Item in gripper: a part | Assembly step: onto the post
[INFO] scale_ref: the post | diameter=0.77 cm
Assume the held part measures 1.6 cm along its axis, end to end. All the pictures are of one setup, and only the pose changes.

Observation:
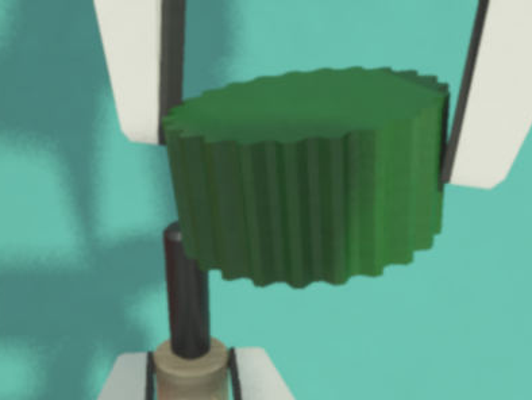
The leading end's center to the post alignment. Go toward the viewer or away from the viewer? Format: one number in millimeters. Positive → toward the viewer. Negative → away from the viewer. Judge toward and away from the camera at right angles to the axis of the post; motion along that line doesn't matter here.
-20
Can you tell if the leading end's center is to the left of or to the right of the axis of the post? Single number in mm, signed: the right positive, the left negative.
18

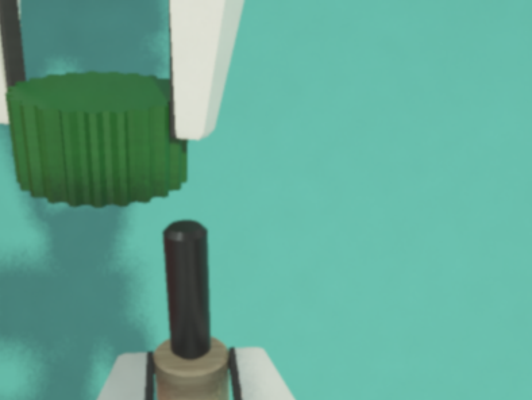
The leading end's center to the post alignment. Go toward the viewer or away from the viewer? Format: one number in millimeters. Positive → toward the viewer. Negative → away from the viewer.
26
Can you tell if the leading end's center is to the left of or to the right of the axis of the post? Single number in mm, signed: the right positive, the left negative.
-14

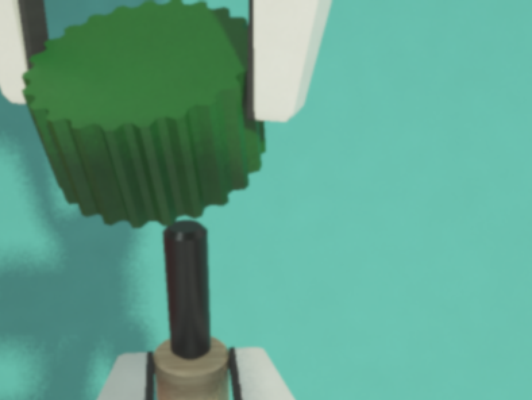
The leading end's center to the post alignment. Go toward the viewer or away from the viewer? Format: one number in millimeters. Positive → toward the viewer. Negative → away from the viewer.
1
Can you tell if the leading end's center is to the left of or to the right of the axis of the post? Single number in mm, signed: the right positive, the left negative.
-3

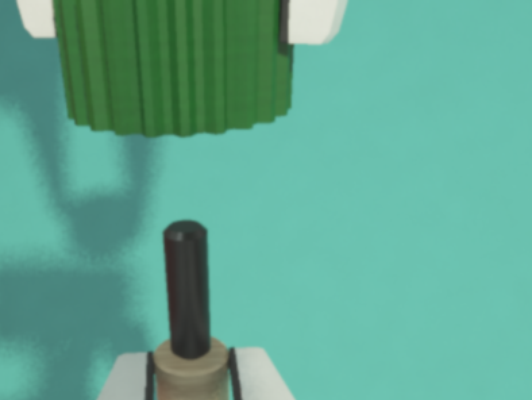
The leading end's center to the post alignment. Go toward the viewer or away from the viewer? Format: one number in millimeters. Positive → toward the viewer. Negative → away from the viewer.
0
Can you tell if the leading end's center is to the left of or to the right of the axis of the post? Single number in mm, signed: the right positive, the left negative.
0

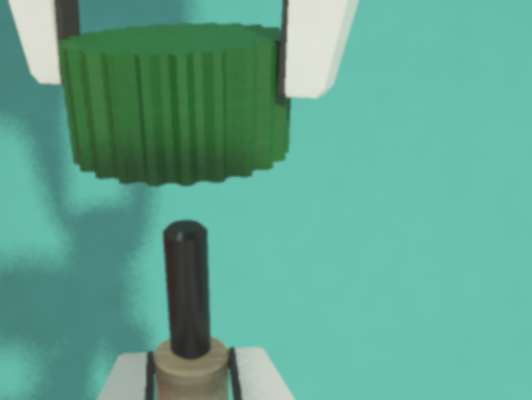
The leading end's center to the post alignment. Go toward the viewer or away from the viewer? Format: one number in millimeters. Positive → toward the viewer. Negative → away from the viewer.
0
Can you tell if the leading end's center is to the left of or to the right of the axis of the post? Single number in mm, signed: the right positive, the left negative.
0

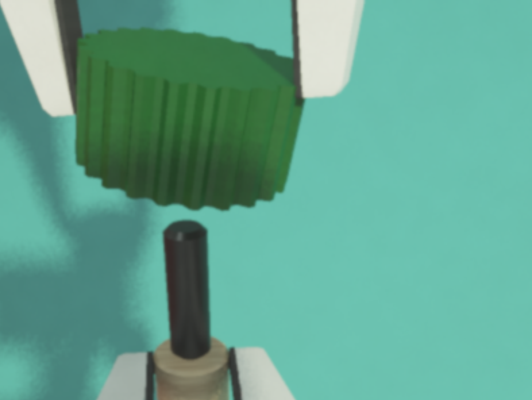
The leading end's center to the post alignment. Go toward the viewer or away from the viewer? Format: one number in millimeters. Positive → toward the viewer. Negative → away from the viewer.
0
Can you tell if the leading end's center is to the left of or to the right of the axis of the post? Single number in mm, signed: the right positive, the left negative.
0

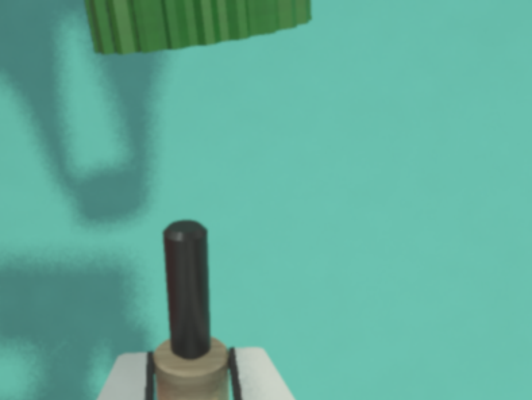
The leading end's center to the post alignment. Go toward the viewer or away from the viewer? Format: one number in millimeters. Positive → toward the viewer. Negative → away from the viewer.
8
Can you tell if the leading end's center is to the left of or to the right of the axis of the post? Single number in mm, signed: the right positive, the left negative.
4
